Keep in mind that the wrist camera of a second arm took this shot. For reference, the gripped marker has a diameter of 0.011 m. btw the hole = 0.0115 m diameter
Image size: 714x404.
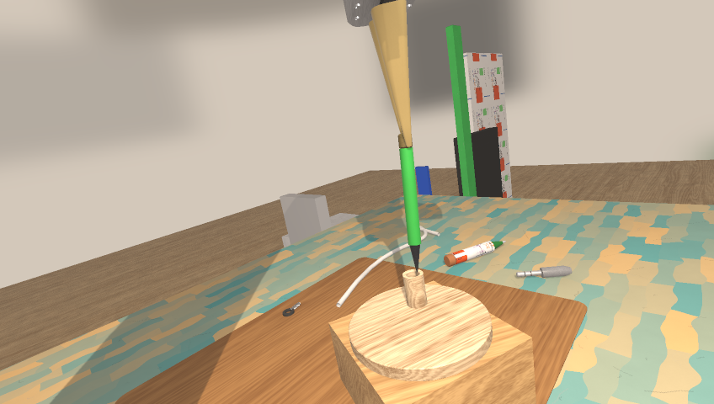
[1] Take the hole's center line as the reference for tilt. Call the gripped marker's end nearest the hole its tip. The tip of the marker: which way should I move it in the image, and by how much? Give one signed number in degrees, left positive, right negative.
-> -3°
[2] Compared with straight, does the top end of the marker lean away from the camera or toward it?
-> away
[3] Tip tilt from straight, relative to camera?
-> 5° toward the camera.
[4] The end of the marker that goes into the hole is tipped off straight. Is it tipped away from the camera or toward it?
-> toward
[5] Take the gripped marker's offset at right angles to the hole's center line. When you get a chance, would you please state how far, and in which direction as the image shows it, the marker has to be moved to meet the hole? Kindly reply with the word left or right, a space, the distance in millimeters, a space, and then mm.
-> left 4.0 mm
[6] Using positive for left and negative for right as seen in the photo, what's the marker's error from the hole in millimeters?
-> -4.0 mm
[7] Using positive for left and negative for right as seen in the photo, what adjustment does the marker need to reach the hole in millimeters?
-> +4.0 mm
